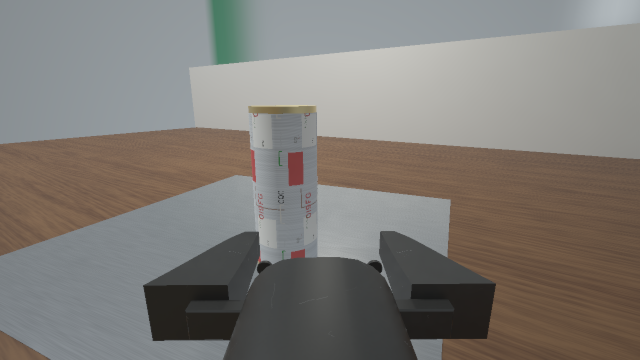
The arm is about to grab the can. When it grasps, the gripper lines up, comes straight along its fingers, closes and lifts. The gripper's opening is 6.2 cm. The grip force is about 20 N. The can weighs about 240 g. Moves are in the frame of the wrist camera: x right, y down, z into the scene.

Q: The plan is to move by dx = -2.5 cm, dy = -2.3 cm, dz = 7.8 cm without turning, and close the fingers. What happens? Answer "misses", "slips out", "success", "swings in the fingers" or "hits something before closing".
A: slips out

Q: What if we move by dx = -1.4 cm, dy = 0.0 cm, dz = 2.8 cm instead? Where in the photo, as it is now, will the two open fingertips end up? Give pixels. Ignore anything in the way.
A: (245, 233) and (347, 232)

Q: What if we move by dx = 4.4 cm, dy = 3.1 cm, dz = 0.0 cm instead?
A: (345, 302) and (465, 301)
